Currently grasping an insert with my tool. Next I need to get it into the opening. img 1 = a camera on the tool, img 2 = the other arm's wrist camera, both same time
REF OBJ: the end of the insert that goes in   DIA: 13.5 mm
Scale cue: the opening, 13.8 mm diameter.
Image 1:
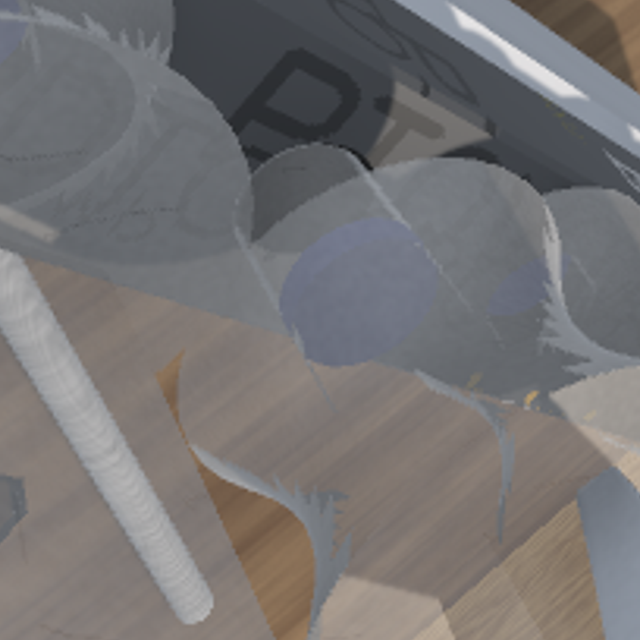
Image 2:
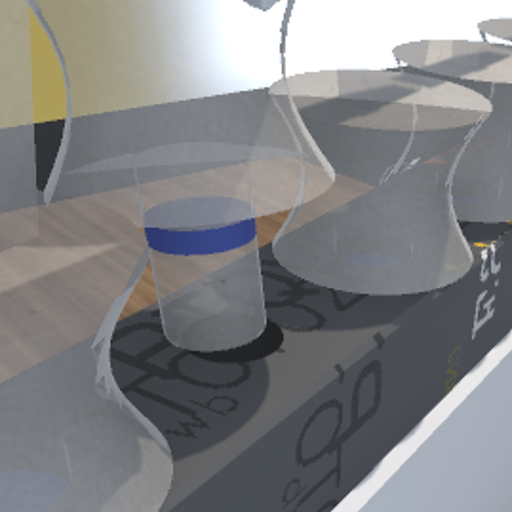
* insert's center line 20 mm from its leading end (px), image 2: x=194, y=182
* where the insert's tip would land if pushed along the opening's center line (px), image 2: x=217, y=343
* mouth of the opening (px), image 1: x=309, y=200
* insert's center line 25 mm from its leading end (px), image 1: x=412, y=370
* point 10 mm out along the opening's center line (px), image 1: x=341, y=267
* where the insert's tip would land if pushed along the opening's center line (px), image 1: x=294, y=187
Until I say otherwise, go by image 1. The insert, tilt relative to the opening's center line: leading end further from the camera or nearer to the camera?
further
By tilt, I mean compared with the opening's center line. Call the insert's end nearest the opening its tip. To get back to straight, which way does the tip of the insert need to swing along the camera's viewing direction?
Toward the camera
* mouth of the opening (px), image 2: x=233, y=337
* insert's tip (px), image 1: x=300, y=200
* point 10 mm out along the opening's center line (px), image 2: x=229, y=271
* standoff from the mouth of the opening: 2.2 mm
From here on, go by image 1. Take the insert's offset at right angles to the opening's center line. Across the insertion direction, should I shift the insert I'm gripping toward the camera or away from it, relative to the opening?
I should shift it away from the camera.
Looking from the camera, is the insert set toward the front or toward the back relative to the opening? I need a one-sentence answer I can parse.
It is set toward the front.
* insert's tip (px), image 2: x=216, y=329
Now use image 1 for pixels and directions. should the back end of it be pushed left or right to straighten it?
left
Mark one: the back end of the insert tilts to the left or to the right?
right
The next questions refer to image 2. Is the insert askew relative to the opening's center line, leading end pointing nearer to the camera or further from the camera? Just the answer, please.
nearer
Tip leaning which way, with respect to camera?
Toward the camera.
